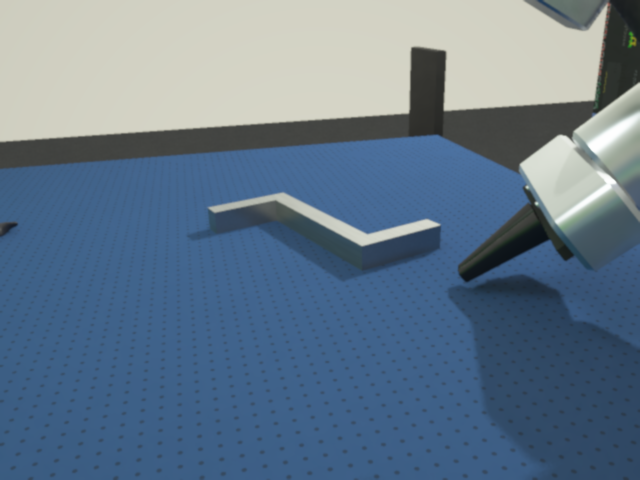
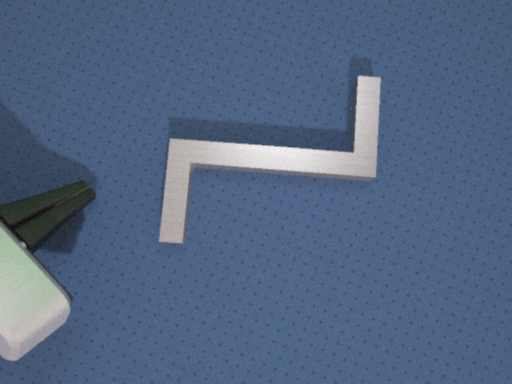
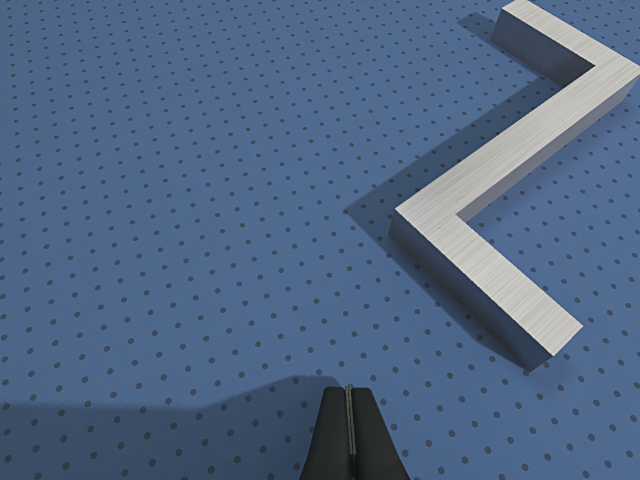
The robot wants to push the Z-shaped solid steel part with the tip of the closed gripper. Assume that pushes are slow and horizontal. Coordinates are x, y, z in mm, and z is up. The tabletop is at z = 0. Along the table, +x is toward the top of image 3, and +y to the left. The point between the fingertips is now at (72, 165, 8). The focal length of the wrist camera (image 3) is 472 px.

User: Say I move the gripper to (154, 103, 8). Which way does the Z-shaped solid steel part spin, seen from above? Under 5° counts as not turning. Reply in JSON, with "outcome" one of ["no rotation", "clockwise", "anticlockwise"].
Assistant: {"outcome": "no rotation"}
